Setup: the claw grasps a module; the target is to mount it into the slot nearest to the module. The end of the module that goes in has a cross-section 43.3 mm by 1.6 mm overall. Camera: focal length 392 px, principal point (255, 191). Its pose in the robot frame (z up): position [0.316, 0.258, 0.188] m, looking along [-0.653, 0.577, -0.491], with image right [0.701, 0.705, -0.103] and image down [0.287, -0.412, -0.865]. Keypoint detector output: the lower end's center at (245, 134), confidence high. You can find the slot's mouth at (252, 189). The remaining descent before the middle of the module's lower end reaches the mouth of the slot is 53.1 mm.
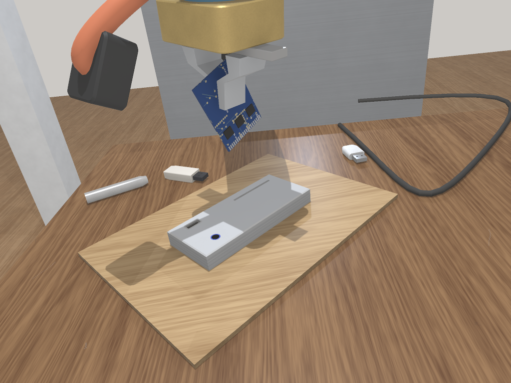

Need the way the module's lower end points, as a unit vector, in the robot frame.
[0.04, 0.37, -0.93]
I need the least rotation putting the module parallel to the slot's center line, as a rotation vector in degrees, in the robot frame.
[-22, 2, 0]
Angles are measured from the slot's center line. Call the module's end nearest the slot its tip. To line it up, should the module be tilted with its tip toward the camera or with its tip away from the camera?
Tilt it 13° with its tip toward the camera.
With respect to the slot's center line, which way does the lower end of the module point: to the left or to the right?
right
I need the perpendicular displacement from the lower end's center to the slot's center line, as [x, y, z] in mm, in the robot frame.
[0.0, 0.0, 0.0]
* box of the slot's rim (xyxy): [233, 179, 269, 200]
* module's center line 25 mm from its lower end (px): (232, 110)
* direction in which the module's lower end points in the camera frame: [0.38, 0.66, 0.65]
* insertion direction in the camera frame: [0.10, 0.86, 0.49]
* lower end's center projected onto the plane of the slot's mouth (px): (252, 189)
